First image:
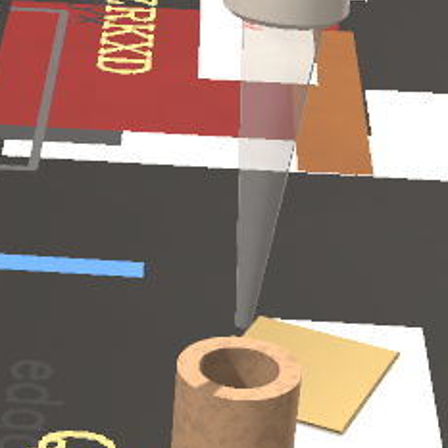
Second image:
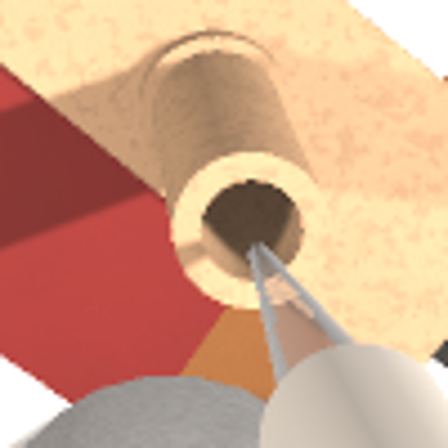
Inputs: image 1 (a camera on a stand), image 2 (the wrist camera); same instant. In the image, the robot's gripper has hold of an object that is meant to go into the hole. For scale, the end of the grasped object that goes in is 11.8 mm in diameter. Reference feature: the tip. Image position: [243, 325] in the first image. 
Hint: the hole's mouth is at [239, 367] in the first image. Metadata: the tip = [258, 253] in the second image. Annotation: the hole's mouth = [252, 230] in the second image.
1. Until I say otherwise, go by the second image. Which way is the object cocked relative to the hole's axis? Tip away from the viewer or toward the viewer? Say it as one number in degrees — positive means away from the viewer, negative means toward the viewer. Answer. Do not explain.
1

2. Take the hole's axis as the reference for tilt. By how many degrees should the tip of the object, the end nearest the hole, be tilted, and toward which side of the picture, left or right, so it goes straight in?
4° to the right

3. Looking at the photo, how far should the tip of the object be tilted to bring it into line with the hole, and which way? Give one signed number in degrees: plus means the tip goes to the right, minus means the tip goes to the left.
4°
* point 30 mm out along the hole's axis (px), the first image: [254, 192]
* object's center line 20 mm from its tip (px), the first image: [259, 204]
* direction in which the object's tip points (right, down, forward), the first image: [-0.07, 0.88, 0.46]
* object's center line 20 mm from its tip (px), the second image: [291, 316]
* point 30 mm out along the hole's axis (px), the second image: [281, 330]
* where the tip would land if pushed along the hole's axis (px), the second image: [252, 231]
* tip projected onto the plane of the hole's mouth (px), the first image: [239, 367]
